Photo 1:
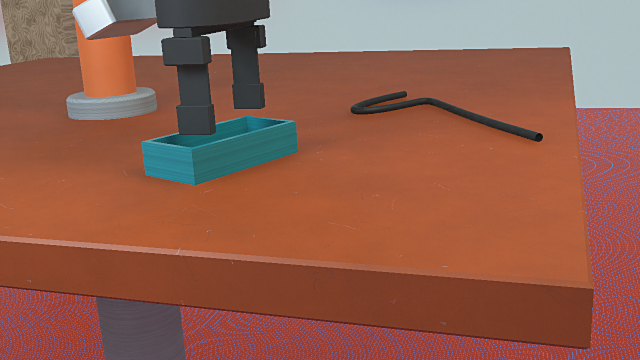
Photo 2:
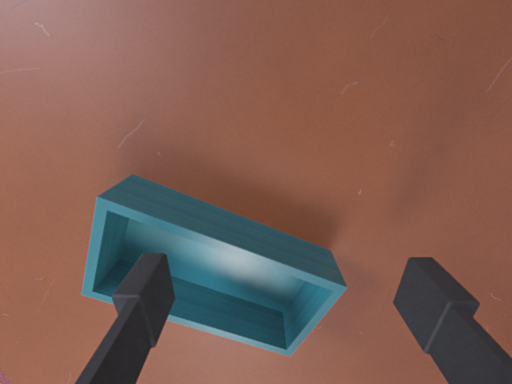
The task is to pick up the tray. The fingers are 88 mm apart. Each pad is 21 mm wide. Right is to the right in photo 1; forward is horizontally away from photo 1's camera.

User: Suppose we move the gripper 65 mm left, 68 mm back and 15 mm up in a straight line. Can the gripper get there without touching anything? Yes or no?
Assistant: Yes
